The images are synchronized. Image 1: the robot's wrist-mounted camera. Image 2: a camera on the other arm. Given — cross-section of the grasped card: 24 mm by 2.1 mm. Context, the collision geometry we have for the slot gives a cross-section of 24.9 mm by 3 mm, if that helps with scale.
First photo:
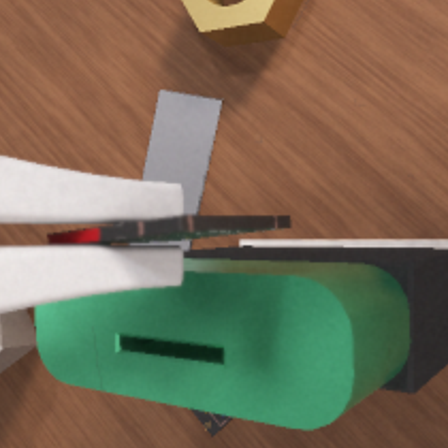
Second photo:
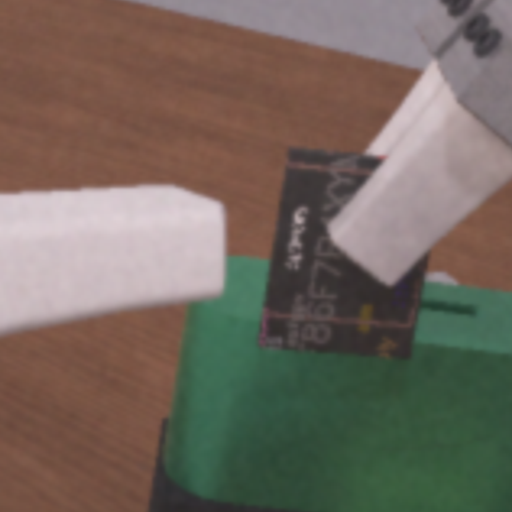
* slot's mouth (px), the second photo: (405, 301)
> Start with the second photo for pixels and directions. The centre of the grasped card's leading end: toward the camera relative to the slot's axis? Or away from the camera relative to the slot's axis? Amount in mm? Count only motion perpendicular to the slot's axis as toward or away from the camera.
toward, 25.6 mm
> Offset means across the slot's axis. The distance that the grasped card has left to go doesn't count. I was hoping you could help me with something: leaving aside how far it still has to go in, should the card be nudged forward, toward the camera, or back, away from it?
back
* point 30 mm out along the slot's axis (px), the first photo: (47, 385)
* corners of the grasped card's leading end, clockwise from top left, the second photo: (256, 342), (406, 353), (410, 360), (258, 348)
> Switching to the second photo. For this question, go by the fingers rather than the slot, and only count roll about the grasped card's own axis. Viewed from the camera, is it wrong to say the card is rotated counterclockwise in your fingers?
No
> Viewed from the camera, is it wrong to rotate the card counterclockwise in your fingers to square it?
Yes
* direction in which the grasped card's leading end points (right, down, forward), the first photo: [0.56, -0.02, 0.83]
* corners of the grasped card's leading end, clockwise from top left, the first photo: (174, 230), (290, 215), (292, 227), (175, 241)
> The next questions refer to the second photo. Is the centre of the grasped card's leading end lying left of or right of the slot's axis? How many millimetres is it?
left, 9.9 mm
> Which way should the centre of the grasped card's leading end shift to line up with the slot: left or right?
right
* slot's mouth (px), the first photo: (166, 349)
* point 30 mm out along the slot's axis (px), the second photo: (437, 135)
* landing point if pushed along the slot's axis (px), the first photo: (230, 229)
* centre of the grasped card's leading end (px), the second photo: (333, 351)
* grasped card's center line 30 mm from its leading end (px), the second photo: (365, 168)
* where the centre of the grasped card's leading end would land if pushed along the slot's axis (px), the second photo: (333, 352)
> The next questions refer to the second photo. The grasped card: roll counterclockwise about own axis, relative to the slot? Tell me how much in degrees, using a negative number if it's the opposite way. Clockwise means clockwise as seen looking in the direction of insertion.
6
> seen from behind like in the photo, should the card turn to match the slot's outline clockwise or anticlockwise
clockwise
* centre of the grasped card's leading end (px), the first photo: (229, 229)
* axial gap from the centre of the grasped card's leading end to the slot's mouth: 0.2 mm
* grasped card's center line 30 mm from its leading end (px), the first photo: (118, 232)
